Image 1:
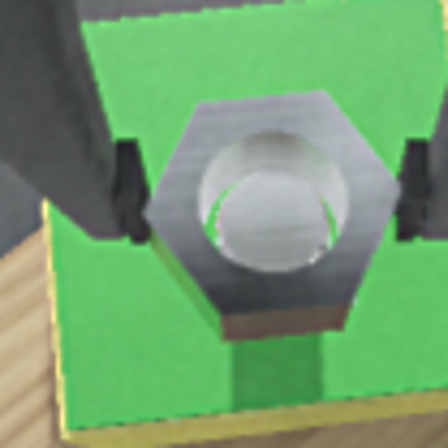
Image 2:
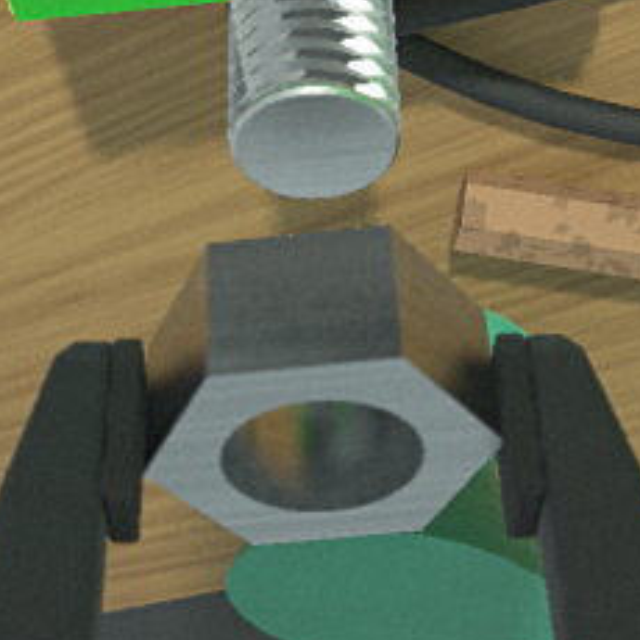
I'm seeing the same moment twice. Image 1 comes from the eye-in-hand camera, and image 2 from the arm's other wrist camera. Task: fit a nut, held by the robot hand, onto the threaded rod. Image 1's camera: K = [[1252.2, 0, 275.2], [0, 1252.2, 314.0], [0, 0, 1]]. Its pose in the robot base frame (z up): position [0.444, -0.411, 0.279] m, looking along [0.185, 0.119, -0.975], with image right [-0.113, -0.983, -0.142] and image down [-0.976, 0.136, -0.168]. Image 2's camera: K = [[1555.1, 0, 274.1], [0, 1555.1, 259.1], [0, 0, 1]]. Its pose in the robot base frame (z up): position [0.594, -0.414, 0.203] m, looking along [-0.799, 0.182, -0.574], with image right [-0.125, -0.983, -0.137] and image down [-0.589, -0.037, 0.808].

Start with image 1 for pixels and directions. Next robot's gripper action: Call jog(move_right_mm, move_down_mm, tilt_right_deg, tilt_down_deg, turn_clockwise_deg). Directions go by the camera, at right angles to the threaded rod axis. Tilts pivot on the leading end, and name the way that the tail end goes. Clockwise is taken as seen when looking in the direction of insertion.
jog(0.3, -5.9, -1, 4, 0)
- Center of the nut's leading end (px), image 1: (270, 237)
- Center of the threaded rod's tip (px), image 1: (273, 223)
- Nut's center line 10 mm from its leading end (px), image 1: (272, 211)
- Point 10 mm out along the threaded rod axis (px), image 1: (273, 203)
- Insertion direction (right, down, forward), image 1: [0.00, 0.19, 0.98]
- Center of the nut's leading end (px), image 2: (314, 326)
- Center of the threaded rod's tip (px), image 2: (315, 147)
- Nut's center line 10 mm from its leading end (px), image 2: (320, 422)
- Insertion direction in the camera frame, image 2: [-0.01, -0.80, 0.59]
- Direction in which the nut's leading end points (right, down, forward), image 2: [-0.03, -0.77, 0.64]
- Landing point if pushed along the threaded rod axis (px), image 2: (311, 189)
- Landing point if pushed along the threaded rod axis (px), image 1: (271, 265)
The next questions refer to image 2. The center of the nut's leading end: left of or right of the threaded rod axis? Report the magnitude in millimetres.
0.5 mm left
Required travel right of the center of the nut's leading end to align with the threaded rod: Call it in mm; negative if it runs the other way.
0.5
